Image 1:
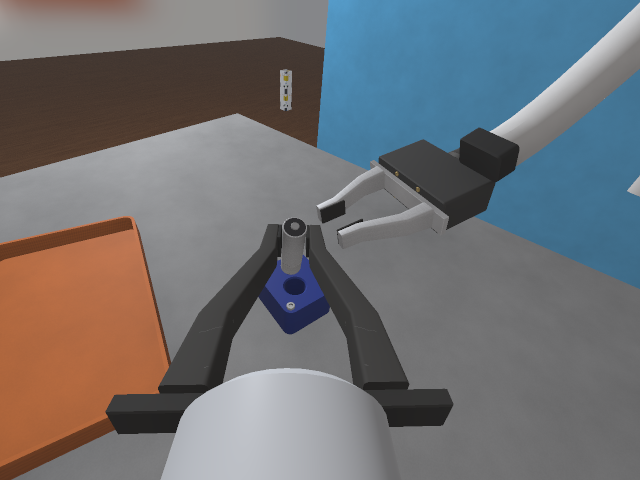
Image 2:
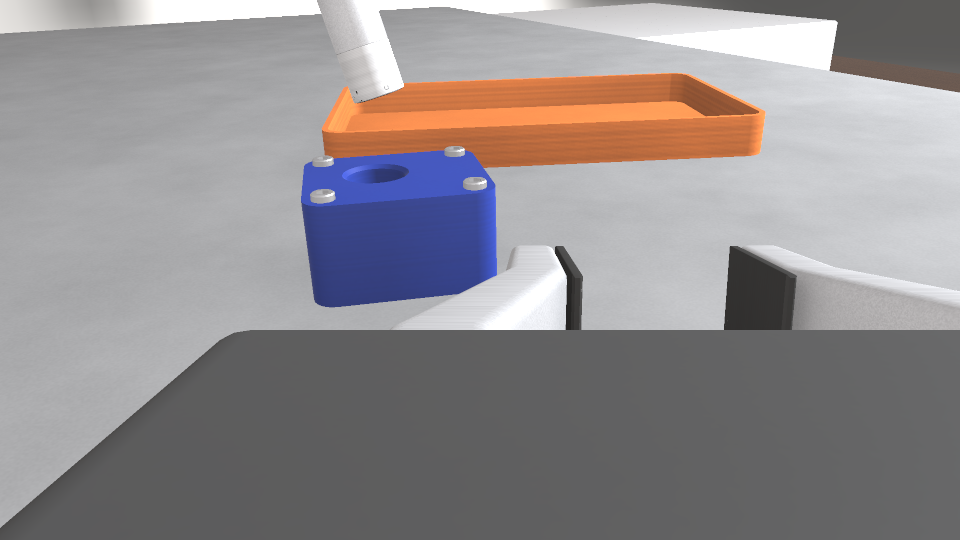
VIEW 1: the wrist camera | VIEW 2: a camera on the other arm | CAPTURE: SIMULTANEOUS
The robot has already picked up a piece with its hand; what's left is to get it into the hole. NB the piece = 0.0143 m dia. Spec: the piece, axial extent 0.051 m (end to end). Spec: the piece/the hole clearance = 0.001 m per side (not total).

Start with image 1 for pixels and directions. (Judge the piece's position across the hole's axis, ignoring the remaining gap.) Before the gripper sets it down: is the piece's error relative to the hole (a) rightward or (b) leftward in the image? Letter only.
b
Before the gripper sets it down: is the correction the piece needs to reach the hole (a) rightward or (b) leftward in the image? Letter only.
a
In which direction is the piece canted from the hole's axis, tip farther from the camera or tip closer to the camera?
Farther
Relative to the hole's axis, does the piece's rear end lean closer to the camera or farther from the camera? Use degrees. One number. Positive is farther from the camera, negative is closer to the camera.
-17
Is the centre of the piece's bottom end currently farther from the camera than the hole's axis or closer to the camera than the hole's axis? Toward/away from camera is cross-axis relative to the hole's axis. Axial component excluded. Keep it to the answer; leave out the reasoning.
Farther
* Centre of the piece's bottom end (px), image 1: (290, 265)
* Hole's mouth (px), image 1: (295, 285)
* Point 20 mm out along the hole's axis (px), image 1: (296, 267)
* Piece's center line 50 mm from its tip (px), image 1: (294, 226)
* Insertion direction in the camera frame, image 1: [-0.08, 0.75, 0.66]
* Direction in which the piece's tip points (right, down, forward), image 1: [-0.13, 0.52, 0.84]
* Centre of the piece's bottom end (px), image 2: (379, 95)
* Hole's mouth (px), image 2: (375, 173)
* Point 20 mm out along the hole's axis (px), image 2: (369, 100)
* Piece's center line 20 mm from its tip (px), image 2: (353, 21)
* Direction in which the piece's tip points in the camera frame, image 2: [0.30, 0.90, 0.32]
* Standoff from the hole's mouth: 20.7 mm
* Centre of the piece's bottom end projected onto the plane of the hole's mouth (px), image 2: (385, 169)
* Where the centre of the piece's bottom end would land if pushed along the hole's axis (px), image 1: (290, 284)
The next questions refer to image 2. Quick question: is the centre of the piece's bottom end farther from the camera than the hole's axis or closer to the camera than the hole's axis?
Farther
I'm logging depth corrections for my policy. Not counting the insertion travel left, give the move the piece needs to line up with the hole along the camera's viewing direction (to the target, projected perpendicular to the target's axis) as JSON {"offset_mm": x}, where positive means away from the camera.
{"offset_mm": -2.7}
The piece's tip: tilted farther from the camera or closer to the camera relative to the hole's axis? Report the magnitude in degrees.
Closer, 7°
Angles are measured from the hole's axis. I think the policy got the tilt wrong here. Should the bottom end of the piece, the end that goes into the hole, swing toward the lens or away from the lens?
away
